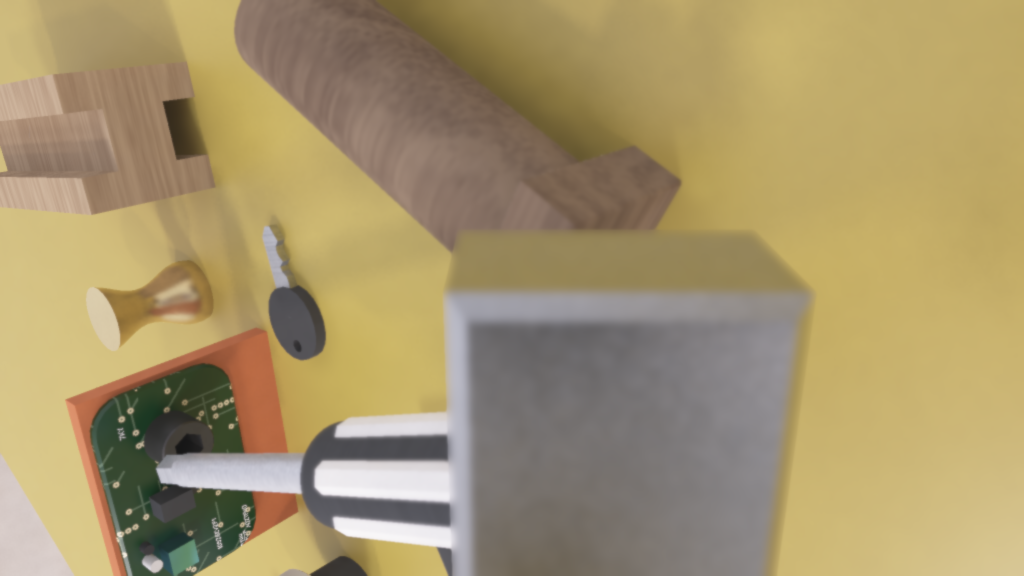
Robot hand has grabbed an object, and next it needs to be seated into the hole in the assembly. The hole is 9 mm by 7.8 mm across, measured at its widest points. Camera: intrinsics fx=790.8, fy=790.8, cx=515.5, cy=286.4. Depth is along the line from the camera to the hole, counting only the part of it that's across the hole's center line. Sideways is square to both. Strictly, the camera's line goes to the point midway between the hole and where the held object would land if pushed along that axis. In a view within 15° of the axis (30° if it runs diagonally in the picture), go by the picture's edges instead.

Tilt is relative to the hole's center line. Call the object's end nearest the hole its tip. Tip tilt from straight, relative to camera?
15° away from the camera.

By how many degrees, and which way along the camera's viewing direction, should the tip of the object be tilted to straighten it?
15° toward the camera

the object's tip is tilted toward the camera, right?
no

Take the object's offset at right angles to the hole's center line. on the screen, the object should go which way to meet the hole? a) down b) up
b

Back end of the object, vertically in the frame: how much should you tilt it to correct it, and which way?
12°, down

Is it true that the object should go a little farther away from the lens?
Yes

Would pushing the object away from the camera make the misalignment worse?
No

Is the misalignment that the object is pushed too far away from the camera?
No
